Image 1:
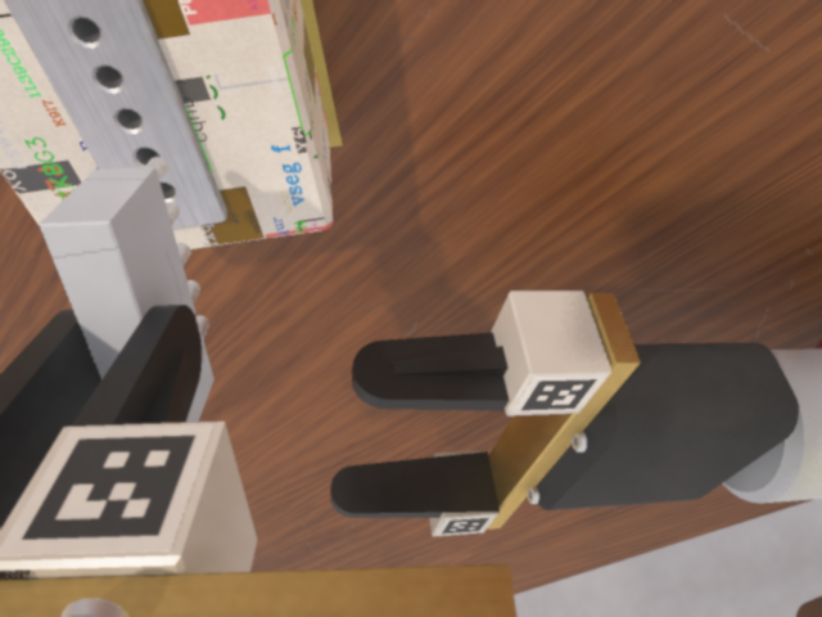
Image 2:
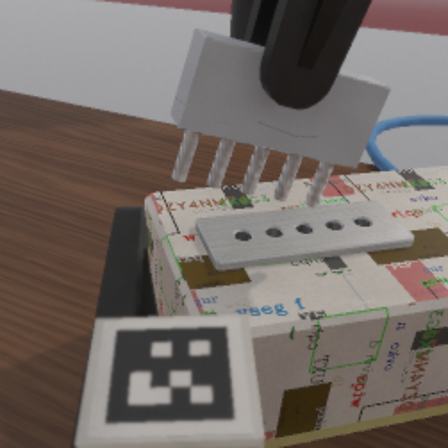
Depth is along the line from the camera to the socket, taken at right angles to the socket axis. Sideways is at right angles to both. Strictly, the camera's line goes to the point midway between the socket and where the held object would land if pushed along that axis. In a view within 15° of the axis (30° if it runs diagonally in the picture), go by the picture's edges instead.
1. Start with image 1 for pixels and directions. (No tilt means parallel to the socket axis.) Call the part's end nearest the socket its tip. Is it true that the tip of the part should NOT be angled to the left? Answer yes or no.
no

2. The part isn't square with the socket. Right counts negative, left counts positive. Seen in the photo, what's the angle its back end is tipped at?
12°

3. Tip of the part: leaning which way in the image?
Right

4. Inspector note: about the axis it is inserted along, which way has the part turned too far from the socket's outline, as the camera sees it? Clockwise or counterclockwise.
clockwise

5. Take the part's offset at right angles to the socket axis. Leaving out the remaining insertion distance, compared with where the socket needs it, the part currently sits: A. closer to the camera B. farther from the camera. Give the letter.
B

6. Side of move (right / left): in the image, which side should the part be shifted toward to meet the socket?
Left

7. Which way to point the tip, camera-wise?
Toward the camera.

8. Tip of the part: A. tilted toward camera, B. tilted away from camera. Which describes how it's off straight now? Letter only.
B

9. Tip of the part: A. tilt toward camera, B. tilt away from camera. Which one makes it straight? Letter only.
A
